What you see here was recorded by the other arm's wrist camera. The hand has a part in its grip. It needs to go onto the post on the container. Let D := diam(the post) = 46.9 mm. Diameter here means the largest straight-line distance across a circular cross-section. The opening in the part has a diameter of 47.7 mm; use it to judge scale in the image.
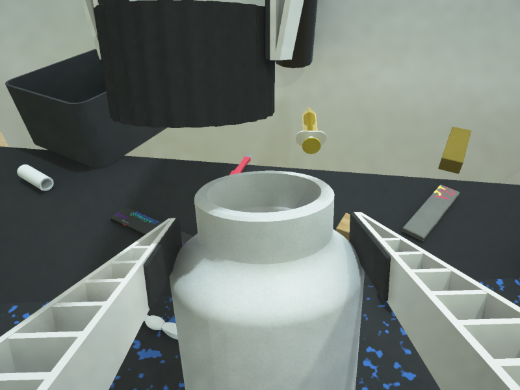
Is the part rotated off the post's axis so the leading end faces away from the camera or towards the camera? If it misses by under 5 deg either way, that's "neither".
neither
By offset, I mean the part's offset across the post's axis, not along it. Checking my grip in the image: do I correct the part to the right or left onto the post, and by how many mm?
Right, 21.3 mm
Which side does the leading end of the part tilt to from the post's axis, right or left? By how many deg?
left, 2 deg
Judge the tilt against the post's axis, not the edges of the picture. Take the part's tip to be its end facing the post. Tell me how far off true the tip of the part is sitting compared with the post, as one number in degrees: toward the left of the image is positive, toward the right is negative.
2°
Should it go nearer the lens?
Yes
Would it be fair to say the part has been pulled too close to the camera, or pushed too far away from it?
pushed
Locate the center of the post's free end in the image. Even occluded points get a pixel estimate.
[263, 190]
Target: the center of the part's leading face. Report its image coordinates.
[195, 112]
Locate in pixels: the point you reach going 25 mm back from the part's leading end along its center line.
[189, 29]
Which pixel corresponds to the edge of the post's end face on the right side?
[328, 185]
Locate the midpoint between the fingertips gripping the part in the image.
[193, 59]
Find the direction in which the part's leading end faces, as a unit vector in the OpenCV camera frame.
[0.00, 0.93, 0.37]
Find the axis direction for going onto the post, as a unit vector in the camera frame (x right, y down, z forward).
[0.03, 0.94, 0.35]
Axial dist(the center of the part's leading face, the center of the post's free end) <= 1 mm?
no
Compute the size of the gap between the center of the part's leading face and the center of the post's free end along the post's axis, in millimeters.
25.7 mm
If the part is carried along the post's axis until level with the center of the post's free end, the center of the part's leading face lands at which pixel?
[202, 186]
